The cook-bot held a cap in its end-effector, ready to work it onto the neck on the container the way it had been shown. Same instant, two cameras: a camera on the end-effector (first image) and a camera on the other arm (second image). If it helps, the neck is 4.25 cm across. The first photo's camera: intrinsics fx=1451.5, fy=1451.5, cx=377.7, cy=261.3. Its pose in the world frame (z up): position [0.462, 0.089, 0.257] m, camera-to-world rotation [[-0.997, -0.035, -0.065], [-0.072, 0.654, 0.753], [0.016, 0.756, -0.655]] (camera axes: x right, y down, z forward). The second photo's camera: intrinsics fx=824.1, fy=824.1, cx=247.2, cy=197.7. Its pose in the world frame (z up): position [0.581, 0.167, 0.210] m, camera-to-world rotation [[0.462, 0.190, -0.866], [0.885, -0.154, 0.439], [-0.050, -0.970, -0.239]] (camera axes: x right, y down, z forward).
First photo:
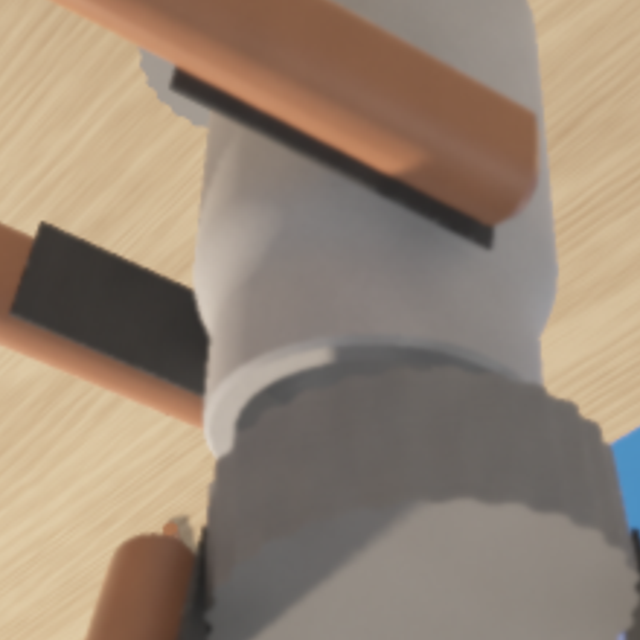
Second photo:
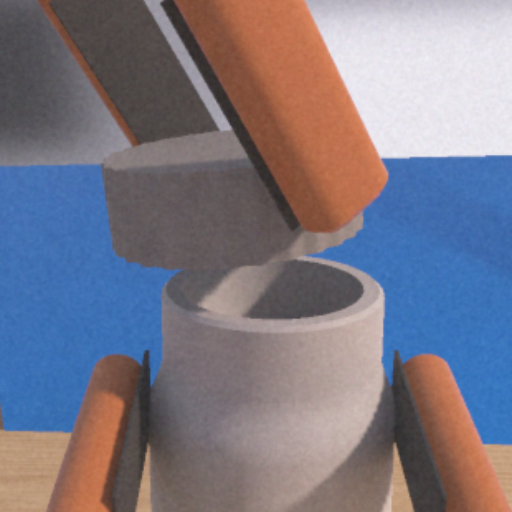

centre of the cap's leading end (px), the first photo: (412, 493)
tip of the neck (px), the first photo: (374, 438)
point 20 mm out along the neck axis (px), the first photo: (373, 588)
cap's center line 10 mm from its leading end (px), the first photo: (419, 569)
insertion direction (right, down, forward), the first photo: [0.00, -0.79, 0.62]
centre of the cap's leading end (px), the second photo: (237, 231)
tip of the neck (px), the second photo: (272, 285)
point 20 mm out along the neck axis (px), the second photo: (273, 183)
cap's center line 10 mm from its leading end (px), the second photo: (232, 179)
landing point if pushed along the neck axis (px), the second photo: (237, 283)
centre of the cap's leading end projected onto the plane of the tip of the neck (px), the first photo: (411, 416)
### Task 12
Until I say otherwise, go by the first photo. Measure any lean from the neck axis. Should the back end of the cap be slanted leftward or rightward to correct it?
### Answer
It should be slanted leftward.
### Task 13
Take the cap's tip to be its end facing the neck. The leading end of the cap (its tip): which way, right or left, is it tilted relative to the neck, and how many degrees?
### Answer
Left, 4°
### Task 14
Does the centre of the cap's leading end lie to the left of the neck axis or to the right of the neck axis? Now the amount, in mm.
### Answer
4.5 mm right
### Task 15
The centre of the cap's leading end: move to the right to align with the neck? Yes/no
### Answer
no
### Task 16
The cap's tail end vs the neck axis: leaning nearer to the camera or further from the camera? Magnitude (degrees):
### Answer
4° nearer
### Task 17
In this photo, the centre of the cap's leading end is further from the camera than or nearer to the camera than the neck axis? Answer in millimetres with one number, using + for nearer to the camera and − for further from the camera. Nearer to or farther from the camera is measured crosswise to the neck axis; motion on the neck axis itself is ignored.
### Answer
5.0
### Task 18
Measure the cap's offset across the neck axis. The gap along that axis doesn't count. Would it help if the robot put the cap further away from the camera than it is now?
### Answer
Yes
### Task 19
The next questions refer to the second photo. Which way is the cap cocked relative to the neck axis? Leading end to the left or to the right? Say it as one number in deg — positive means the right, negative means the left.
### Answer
6
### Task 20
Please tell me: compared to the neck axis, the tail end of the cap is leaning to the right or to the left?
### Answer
left
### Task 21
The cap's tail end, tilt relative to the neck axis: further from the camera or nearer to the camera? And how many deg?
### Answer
1° further
